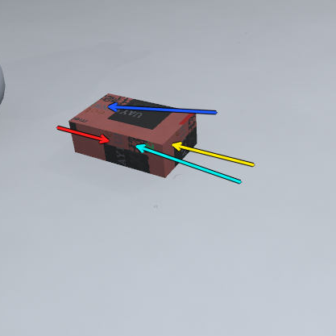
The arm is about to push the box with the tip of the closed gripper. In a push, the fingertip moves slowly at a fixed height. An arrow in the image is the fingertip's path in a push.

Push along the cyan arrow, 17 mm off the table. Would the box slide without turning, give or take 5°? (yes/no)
no

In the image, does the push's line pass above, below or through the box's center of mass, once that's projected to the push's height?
Below it

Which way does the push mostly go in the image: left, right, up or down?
left

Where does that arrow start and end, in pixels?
From (239, 181) to (137, 146)
